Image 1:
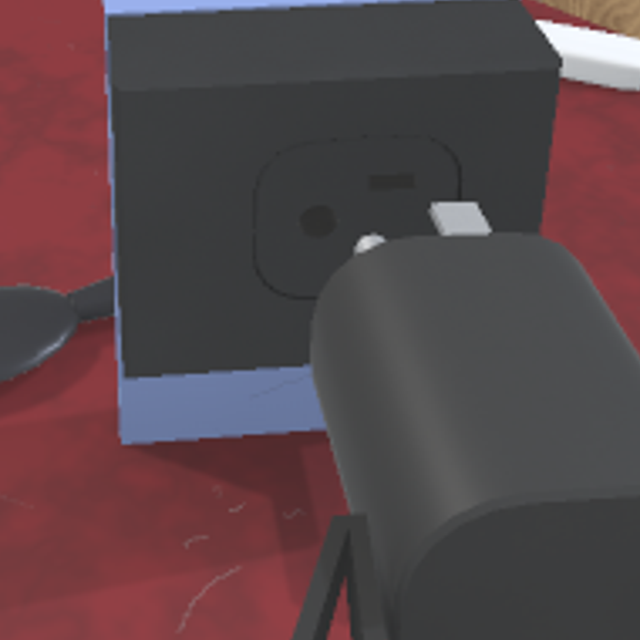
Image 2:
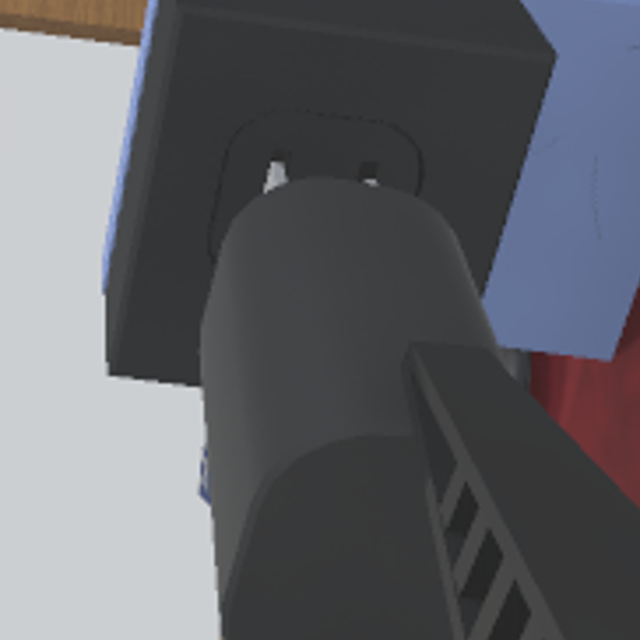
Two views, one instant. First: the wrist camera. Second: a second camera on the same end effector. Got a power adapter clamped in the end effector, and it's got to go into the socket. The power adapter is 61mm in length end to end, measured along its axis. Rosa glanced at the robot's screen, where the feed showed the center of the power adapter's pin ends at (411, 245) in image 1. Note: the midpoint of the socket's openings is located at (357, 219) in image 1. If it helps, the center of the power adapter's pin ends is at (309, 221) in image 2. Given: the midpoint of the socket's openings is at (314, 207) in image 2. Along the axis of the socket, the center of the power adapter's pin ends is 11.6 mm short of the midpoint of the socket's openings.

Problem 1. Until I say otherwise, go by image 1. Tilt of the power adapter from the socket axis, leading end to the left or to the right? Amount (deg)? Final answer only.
1 degree left
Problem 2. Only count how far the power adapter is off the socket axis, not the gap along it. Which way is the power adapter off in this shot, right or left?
It's off to the right.
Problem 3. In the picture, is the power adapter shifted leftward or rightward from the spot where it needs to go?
It's shifted rightward.
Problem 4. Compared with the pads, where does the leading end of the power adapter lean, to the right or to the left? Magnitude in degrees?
7 degrees left
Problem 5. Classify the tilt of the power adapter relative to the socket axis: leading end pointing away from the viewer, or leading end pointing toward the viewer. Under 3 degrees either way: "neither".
neither
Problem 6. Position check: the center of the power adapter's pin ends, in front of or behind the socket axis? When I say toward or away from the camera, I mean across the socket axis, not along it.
In front
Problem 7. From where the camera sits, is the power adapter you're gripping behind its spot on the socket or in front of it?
In front
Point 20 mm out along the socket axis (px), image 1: (387, 306)
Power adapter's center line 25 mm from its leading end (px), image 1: (464, 363)
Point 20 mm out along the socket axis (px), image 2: (337, 294)
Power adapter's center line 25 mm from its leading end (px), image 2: (335, 340)
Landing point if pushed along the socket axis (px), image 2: (297, 174)
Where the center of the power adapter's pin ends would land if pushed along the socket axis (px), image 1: (392, 197)
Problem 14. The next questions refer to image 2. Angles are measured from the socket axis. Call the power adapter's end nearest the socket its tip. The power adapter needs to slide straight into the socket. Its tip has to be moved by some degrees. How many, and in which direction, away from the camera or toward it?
2 degrees, toward the camera.
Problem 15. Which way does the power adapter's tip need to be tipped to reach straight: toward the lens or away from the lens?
Toward the lens, by 2°.
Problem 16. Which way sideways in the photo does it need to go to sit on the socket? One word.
right
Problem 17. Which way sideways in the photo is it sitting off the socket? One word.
left
